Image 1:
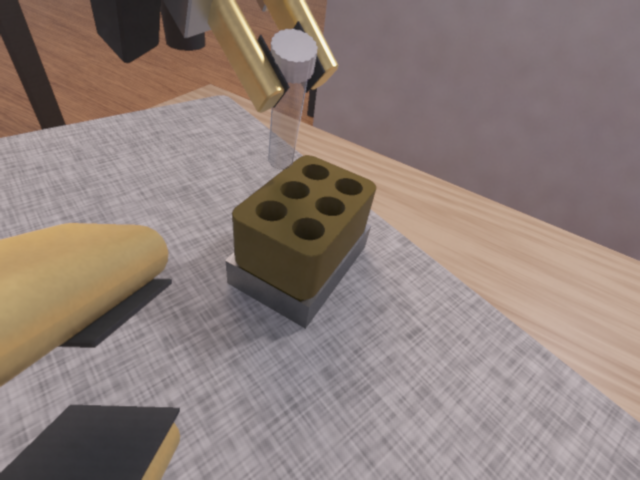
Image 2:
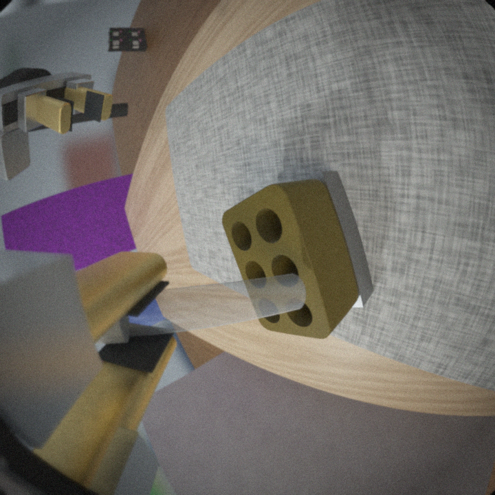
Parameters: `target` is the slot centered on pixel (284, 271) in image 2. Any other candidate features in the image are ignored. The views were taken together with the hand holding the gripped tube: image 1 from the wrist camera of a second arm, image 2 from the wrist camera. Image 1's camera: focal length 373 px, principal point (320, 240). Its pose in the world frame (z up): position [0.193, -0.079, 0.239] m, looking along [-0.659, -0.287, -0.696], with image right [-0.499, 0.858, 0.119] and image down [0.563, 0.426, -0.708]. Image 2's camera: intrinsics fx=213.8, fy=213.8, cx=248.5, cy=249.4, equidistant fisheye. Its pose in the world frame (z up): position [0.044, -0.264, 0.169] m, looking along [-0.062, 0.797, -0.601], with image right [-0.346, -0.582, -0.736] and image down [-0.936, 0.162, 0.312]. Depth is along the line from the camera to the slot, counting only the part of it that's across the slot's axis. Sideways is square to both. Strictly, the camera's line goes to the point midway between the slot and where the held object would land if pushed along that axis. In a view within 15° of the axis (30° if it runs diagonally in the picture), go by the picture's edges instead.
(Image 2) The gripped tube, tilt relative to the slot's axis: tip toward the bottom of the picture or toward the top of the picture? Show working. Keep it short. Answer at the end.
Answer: Tip at (296, 291)
50 mm back along its center line: (188, 308)
If it were straight, that would be at (207, 350)
The difference has a component of 46.9 px toward the top of the picture
At about 2.71 px/mm, that's 46.9 / 2.71 = 17.3 mm
Its rear end leans asin(17.3 / 50) = 20° that way, so its tip points toward the bottom of the picture
Answer: down

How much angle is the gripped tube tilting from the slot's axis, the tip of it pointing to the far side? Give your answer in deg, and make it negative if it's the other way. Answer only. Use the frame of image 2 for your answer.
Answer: -7

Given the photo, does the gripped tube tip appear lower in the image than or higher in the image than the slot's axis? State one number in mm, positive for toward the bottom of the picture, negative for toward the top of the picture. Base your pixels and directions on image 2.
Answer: +11.9

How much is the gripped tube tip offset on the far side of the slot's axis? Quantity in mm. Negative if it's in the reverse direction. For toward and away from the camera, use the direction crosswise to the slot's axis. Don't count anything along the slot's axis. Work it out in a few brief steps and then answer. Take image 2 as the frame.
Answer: Image 2: tip at (296, 291), slot at (284, 271)
Image 1: tip at (280, 159), slot at (295, 189)
Let g be the gap along the axis, d the offset away from image 2's camera, and s the offset downward in image 2
s ≈ 11.9 mm
In image 2 it looks 0.0 mm out along the axis: 0.73 g + 0.68 d - 0.05 s = 0.0
In image 1 it looks -11.5 mm across the axis (right is positive): 0.99 d + 0.16 s = -11.5
Solving: g = 13.4 mm, d = -13.5 mm
Answer: -13.5
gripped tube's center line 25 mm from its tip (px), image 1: (283, 135)
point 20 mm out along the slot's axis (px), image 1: (297, 164)
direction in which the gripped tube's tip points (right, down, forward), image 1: [-0.17, 0.40, 0.90]
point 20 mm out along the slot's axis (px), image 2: (259, 286)
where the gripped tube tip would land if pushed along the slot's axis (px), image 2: (311, 279)
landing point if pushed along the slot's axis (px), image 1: (279, 176)

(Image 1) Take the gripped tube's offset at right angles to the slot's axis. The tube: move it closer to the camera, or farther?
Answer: Closer
